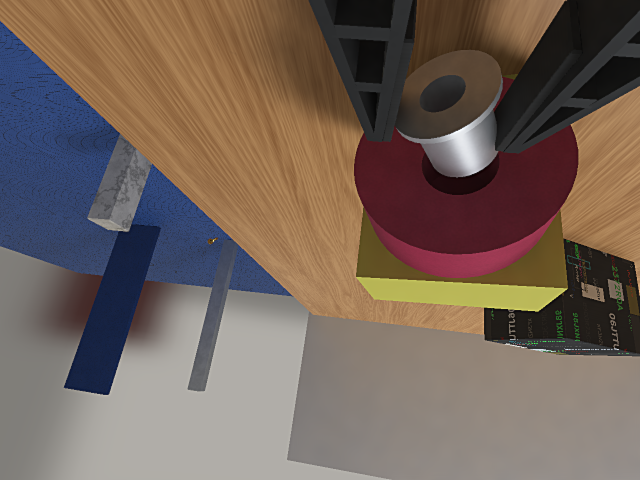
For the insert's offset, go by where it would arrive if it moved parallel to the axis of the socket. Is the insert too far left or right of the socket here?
right
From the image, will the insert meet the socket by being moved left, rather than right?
Yes
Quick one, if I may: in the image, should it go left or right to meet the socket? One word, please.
left
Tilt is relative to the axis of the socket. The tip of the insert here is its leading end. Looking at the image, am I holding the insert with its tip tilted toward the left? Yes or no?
No
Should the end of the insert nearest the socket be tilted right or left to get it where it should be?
left
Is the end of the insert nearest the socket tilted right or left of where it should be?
right
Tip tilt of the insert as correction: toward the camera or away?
As correction, the tip should be tilted 2° away from the camera.
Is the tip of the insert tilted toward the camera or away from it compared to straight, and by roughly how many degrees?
Toward the camera, 2°
